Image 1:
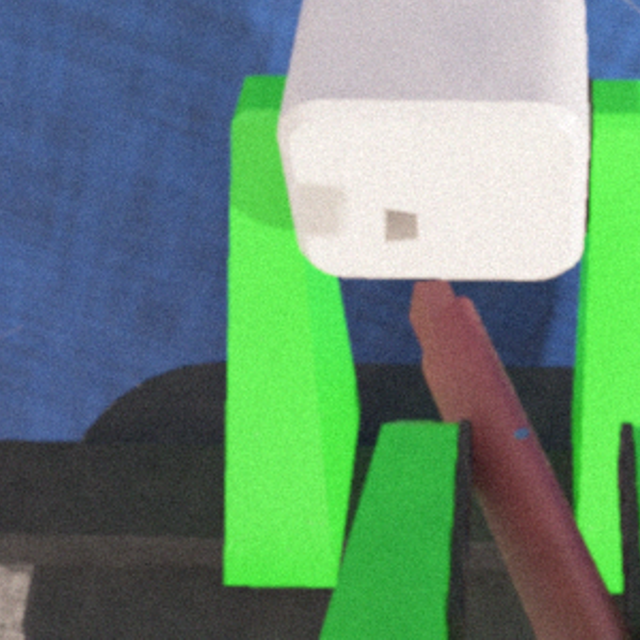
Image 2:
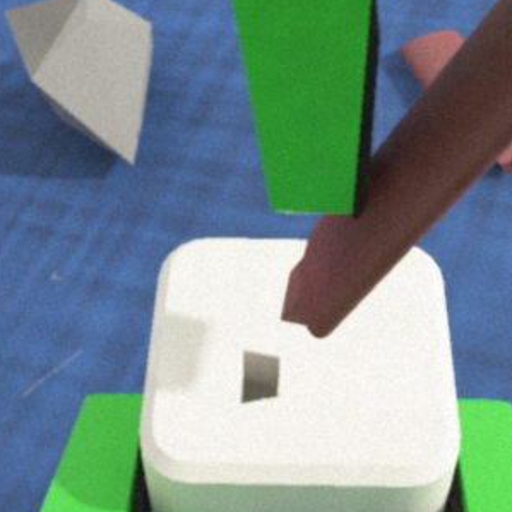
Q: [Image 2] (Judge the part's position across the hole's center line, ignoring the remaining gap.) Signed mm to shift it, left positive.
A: 3.0 mm

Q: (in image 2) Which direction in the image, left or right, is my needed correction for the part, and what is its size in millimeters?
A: Left, 3.0 mm

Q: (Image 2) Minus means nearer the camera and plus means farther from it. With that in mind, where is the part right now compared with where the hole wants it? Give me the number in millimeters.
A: +1.4 mm

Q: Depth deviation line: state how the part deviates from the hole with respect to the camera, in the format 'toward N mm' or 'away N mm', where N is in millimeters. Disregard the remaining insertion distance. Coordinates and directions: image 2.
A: away 1.4 mm

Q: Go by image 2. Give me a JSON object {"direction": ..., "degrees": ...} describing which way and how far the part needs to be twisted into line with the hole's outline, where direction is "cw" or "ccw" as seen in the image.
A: {"direction": "ccw", "degrees": 9}

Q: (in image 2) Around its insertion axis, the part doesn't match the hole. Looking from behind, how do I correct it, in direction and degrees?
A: Counter-clockwise by 9°

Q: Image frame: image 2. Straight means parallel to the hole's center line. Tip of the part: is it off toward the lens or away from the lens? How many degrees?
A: Away from the lens, 2°

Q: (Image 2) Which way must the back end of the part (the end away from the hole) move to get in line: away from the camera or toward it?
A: Away from the camera

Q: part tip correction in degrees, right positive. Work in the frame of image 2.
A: 25

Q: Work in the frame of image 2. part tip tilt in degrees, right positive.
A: -25

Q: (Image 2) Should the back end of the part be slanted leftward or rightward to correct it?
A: It should be slanted leftward.
